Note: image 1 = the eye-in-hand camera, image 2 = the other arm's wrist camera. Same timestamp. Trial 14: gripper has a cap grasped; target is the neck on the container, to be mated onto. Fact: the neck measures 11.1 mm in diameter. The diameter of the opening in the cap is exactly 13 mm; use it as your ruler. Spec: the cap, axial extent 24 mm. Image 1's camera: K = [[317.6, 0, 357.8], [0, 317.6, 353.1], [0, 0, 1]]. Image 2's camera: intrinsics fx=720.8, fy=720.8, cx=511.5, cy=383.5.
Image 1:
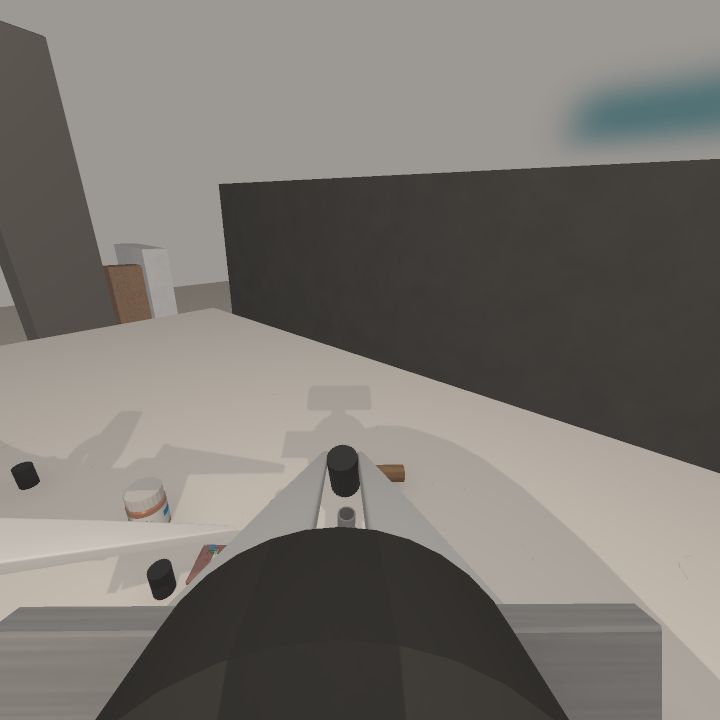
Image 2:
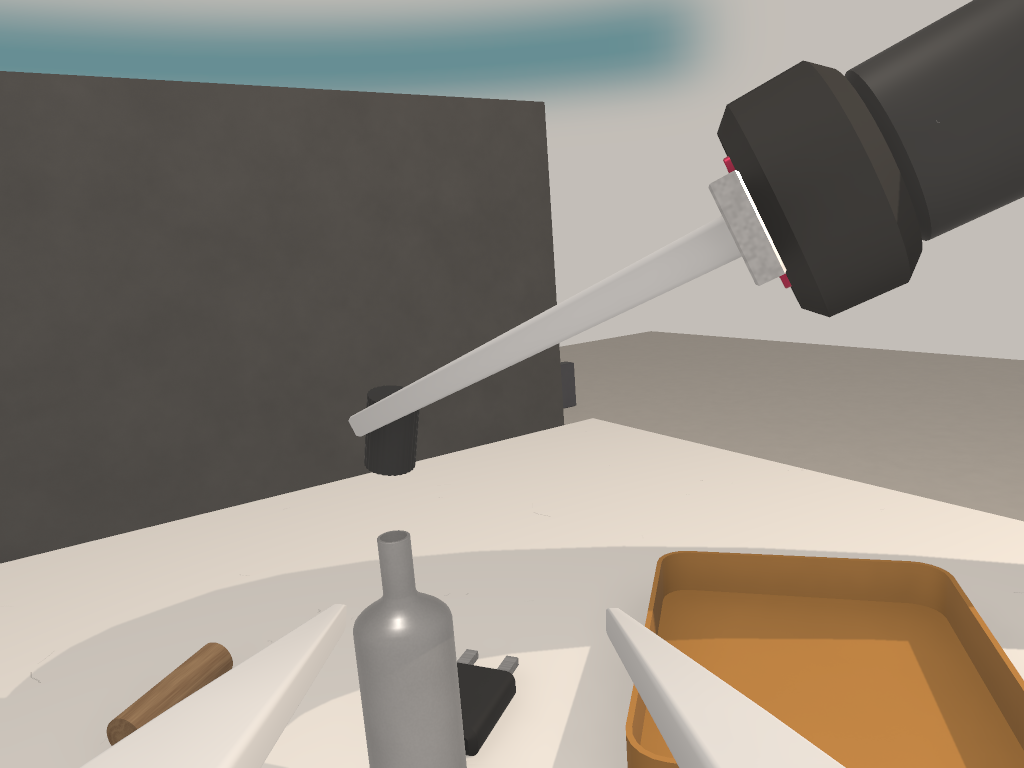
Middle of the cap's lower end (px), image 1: (345, 483)
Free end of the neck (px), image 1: (346, 513)
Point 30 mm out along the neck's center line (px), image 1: (348, 475)
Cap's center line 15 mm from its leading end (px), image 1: (343, 467)
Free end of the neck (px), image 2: (393, 536)
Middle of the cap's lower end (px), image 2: (389, 463)
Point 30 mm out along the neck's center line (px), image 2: (384, 450)
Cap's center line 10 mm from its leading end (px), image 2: (391, 436)
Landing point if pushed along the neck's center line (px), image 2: (398, 538)
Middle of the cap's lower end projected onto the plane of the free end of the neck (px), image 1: (344, 517)
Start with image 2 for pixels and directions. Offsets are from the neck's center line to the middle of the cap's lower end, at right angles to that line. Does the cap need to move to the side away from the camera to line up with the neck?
Yes
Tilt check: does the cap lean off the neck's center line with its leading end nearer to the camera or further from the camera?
Further
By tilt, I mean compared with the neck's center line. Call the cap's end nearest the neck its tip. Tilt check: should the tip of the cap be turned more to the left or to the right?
right
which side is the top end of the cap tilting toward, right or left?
right
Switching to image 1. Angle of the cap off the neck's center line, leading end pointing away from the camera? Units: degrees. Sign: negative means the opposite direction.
13
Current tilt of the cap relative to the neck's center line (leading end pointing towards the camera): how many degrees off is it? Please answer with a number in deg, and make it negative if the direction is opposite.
-13
